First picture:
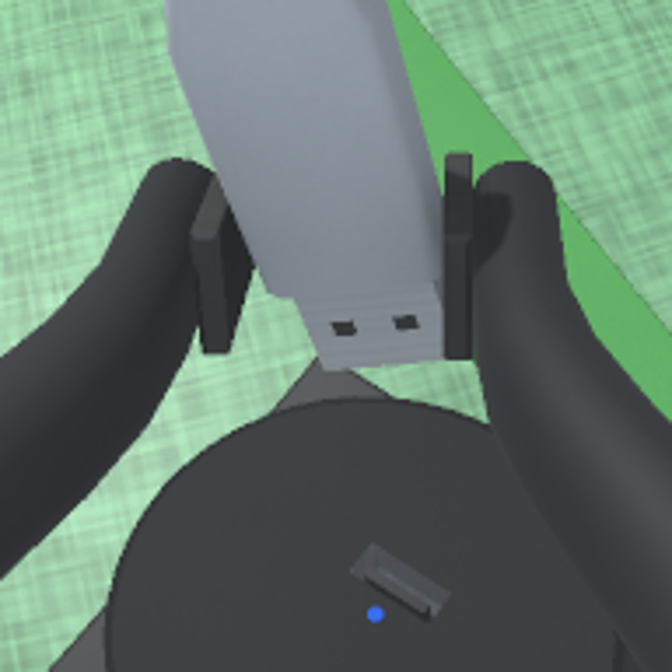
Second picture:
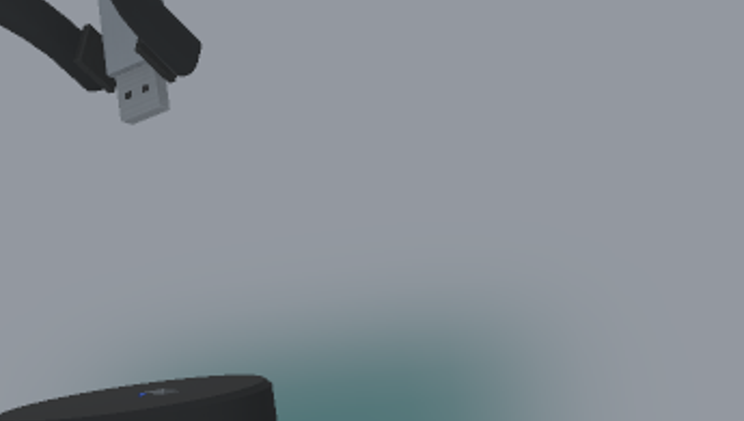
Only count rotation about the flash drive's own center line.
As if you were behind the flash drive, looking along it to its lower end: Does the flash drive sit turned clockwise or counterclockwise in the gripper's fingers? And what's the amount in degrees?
1 degree clockwise
